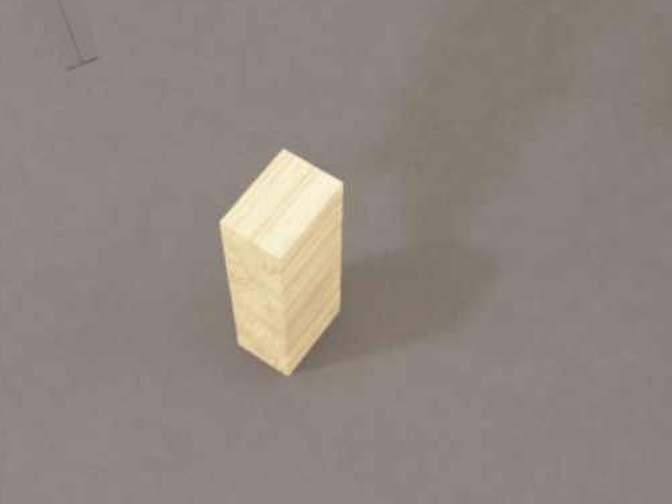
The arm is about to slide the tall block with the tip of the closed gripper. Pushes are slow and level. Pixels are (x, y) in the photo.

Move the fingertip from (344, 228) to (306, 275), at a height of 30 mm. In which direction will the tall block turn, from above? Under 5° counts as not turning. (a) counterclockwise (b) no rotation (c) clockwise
b
